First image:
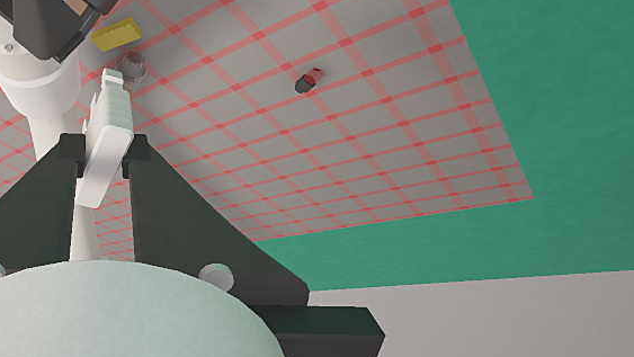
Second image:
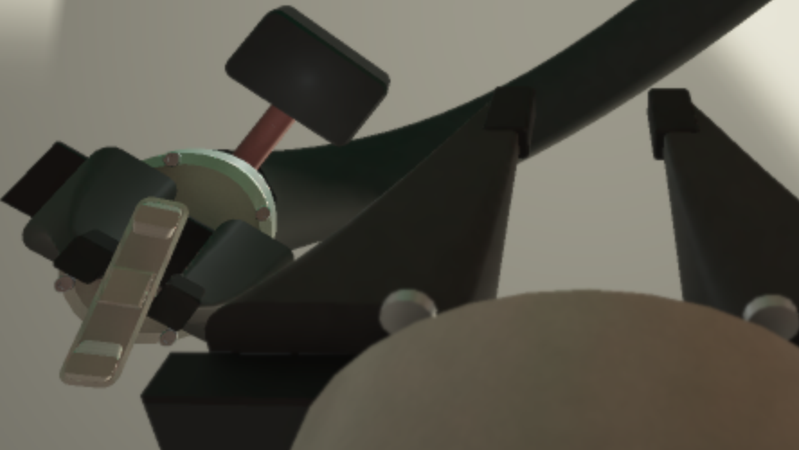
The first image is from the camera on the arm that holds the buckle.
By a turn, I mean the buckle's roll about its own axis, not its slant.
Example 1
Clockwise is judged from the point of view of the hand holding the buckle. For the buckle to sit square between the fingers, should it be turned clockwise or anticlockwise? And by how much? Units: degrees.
anticlockwise, 18 deg
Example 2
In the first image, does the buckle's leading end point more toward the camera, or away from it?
away
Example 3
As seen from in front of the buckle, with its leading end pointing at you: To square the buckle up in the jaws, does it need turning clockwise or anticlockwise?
clockwise
